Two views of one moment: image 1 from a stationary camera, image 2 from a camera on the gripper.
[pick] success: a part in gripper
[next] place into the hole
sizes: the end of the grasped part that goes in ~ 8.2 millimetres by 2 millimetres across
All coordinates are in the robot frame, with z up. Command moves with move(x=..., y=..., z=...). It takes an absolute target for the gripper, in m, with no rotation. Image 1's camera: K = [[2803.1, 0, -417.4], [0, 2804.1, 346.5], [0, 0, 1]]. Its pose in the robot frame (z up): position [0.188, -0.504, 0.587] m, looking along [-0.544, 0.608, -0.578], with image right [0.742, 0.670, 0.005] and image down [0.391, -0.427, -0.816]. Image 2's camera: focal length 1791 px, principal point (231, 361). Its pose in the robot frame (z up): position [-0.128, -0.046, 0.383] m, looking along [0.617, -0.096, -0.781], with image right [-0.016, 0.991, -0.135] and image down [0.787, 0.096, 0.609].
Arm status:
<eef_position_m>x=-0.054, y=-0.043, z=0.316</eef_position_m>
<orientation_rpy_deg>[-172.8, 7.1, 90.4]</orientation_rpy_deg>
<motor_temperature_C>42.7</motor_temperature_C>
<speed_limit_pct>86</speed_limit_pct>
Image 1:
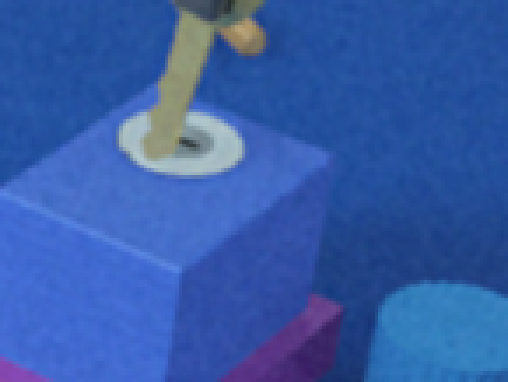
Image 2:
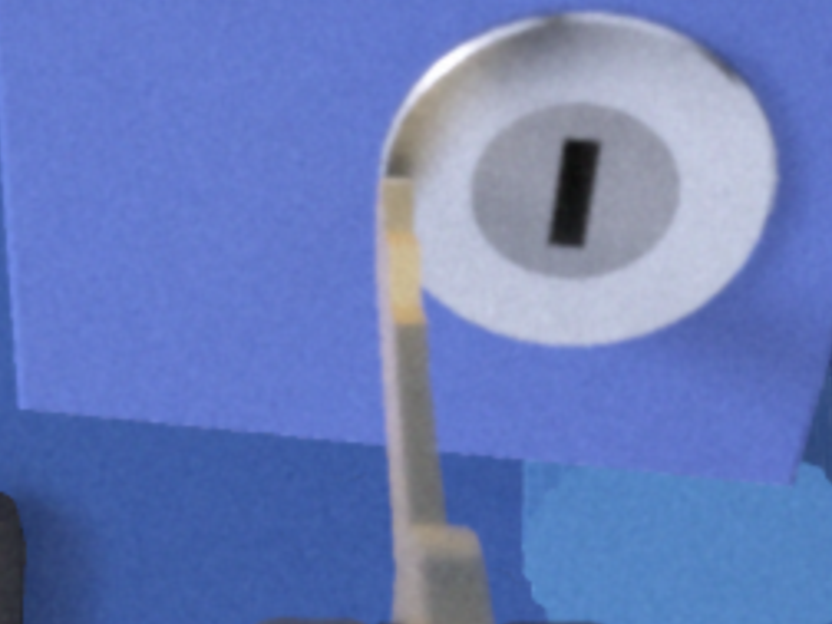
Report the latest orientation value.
[-172.8, 7.1, 90.4]
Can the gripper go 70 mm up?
move(x=-0.054, y=-0.043, z=0.386)
